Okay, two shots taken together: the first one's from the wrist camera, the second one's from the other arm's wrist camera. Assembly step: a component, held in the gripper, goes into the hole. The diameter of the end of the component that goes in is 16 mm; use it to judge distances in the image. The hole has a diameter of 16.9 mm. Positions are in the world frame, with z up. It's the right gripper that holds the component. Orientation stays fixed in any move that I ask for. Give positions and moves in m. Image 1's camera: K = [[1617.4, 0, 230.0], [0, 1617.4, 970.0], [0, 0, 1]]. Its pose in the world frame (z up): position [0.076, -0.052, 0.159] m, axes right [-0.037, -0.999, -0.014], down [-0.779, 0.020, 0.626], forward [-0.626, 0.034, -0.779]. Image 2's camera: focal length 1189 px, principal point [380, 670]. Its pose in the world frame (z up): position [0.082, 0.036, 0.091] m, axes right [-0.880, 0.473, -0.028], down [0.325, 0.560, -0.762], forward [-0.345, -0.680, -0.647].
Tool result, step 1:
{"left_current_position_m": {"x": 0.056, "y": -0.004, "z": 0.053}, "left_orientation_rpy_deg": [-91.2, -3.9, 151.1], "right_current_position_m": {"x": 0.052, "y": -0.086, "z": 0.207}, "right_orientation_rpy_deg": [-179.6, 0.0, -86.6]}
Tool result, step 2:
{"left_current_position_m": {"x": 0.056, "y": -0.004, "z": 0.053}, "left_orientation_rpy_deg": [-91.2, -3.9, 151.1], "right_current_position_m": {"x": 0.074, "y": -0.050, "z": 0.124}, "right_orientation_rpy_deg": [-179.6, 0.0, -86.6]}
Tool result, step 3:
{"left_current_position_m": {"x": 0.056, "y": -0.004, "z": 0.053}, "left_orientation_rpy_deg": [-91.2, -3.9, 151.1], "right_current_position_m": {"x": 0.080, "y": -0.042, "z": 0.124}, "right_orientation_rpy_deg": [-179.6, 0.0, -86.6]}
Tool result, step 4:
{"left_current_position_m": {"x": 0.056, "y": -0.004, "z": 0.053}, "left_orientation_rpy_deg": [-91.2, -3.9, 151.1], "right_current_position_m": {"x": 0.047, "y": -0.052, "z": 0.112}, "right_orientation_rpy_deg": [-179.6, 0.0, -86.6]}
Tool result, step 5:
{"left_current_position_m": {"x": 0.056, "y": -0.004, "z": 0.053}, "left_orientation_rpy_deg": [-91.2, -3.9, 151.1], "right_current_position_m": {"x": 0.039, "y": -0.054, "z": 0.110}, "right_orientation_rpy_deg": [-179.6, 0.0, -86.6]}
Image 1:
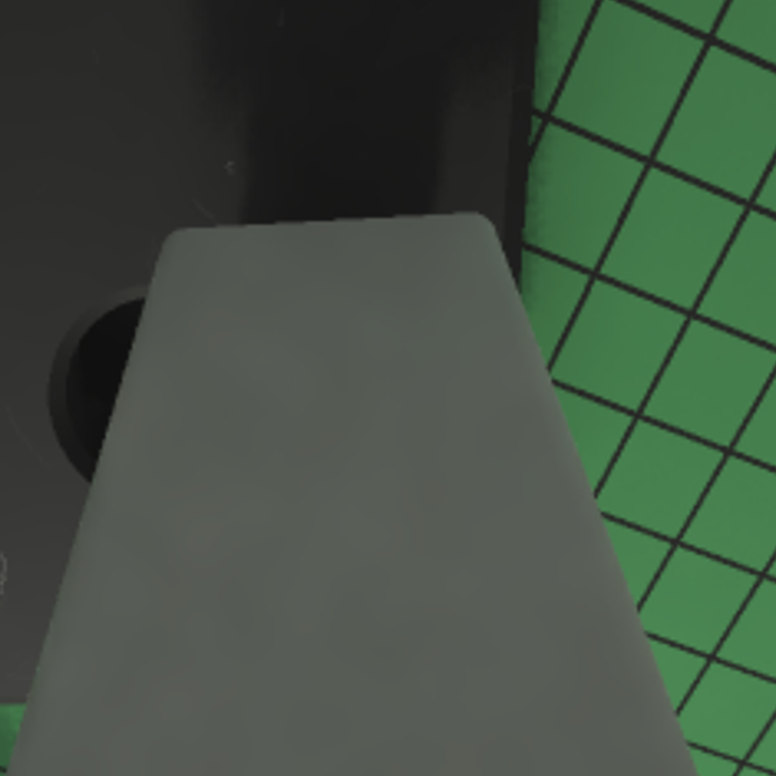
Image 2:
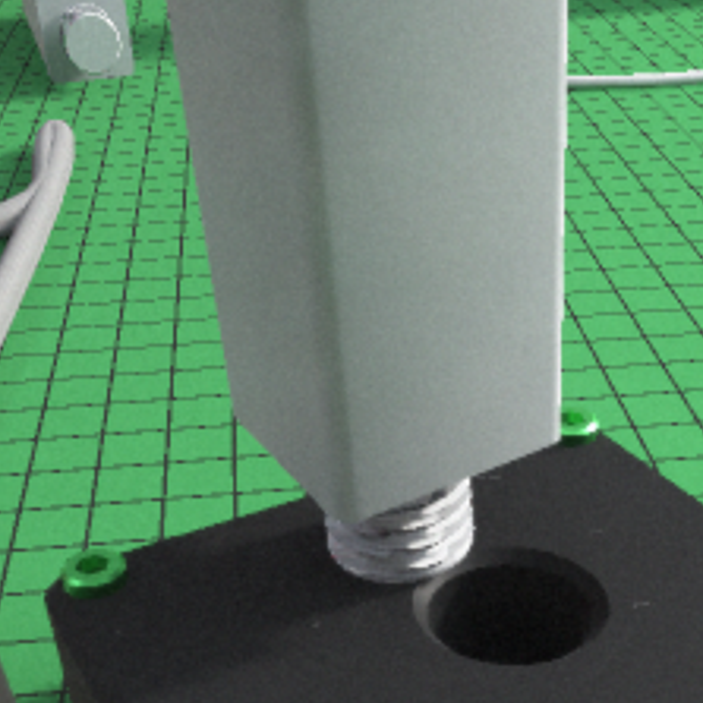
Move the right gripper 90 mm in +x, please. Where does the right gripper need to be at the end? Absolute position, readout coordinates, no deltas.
{"x": 0.129, "y": -0.054, "z": 0.110}
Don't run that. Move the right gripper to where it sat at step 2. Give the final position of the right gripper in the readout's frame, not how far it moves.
{"x": 0.074, "y": -0.050, "z": 0.124}
